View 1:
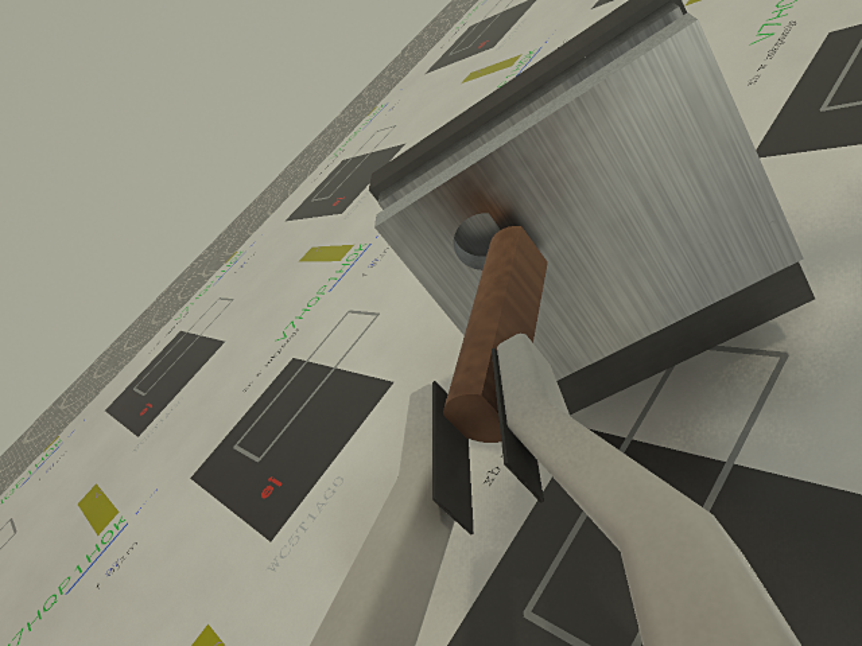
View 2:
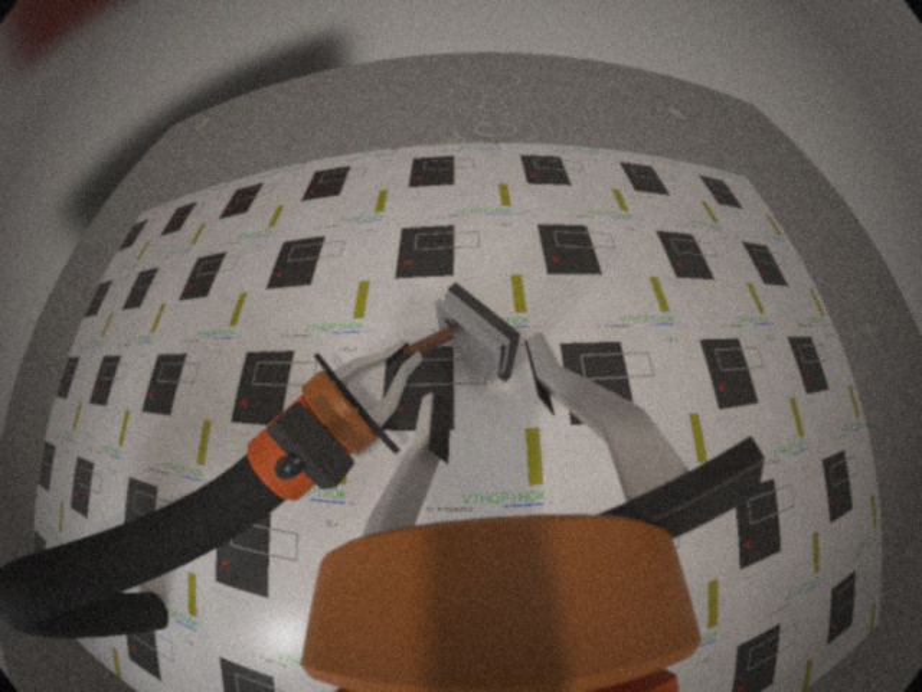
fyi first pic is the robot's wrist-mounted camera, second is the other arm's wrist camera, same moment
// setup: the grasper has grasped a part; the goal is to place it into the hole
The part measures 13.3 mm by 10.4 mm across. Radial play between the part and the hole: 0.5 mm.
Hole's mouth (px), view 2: [449, 324]
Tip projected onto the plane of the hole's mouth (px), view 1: [518, 244]
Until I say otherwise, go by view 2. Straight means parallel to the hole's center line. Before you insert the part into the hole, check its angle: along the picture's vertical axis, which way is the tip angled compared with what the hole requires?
Down
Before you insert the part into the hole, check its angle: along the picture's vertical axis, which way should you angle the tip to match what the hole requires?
Up
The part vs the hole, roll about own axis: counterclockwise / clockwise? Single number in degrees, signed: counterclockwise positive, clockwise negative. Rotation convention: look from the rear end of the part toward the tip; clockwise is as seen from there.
2
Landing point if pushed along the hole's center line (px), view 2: [454, 330]
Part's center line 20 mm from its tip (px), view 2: [432, 342]
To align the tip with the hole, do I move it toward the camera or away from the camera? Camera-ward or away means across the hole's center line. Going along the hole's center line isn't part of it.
Toward
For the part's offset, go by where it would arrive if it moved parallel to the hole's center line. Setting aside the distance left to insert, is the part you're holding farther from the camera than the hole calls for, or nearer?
Farther
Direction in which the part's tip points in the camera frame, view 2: [0.88, -0.44, 0.17]
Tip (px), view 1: [519, 250]
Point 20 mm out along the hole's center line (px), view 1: [491, 291]
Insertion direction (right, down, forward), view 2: [0.71, -0.63, 0.30]
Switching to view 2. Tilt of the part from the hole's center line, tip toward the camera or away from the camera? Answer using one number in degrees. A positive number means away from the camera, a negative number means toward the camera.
-8
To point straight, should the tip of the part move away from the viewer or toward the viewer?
away
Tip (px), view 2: [451, 332]
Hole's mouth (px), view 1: [485, 242]
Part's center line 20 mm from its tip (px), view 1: [505, 314]
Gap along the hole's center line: 2.9 mm
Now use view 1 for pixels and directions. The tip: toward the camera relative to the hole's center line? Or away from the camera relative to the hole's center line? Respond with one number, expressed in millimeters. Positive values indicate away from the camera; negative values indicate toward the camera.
1.9
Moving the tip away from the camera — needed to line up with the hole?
No
